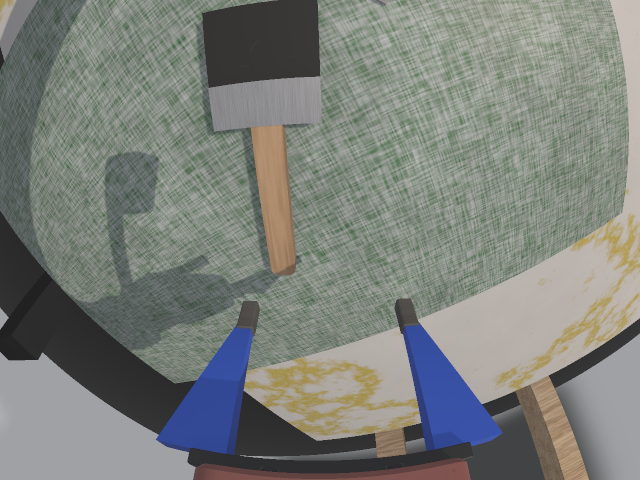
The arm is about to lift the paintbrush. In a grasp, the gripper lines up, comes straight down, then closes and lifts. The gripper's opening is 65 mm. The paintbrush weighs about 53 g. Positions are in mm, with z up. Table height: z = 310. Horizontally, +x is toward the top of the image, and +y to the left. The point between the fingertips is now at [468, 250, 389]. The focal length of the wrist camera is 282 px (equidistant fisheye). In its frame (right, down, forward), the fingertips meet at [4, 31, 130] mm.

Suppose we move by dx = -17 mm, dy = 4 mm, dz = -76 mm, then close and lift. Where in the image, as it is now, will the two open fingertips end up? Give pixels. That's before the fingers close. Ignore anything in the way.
[274, 242] and [364, 241]

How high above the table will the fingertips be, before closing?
3 mm

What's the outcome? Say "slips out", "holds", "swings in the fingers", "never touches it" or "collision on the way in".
collision on the way in

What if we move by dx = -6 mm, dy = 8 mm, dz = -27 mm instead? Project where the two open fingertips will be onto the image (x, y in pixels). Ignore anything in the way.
[254, 277] and [369, 276]

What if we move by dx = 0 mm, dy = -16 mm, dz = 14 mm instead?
[290, 330] and [433, 324]

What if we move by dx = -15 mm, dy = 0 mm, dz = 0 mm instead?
[264, 325] and [390, 323]

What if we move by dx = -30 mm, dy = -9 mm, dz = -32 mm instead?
[288, 299] and [391, 297]
